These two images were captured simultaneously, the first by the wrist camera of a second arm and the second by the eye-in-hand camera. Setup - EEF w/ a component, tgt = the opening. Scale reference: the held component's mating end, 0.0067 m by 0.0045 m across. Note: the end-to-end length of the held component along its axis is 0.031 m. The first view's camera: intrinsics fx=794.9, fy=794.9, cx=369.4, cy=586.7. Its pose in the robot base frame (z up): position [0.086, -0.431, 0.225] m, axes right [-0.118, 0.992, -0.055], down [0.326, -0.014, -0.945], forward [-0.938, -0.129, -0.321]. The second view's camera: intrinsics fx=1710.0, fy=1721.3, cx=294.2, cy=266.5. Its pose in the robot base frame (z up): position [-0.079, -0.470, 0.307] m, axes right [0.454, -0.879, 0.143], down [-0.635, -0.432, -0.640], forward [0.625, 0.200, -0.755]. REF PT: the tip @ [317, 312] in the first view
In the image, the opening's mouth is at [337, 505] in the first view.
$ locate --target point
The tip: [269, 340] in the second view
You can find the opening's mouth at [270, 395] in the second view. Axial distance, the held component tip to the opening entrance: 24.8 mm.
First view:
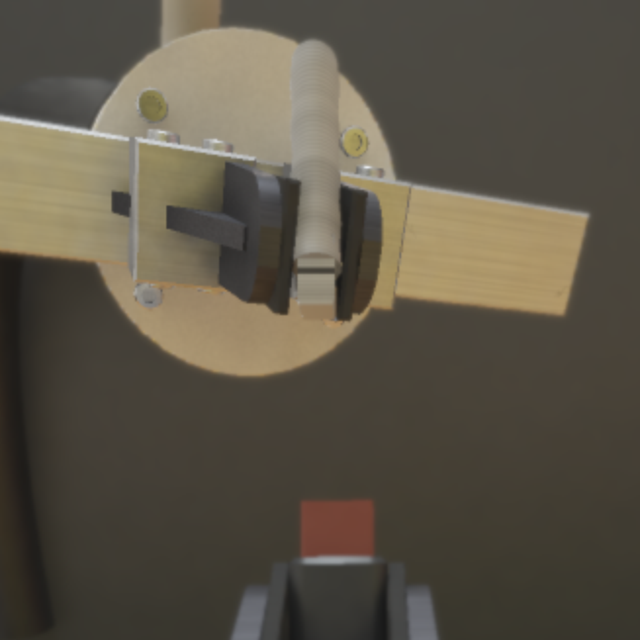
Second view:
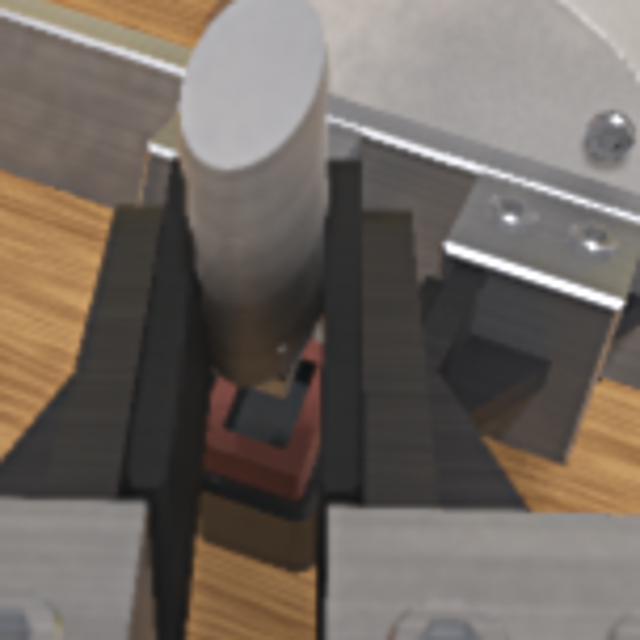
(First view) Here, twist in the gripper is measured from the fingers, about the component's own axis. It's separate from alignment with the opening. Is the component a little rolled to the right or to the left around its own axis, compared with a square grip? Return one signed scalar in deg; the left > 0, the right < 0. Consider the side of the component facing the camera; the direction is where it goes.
18.2
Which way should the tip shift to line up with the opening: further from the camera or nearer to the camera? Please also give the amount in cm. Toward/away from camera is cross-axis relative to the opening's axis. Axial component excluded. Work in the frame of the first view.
nearer, 0.5 cm
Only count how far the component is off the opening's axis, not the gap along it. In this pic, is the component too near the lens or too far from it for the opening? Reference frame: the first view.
Too far
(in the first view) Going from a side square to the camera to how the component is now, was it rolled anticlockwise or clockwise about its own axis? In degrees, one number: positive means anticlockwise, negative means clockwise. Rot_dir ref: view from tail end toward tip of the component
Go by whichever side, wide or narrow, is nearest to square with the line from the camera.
-2.4
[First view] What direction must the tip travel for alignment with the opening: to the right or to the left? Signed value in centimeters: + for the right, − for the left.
0.2
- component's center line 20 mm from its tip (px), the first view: [315, 152]
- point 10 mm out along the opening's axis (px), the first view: [336, 421]
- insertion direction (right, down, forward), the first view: [0.01, 1.00, 0.01]
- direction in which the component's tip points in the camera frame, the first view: [0.01, 1.00, 0.01]
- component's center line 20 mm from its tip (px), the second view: [259, 188]
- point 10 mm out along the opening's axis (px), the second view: [267, 346]
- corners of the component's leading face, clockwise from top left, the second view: [255, 287], [317, 308], [284, 396], [220, 374]
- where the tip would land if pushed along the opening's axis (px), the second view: [276, 465]
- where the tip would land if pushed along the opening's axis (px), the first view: [320, 509]
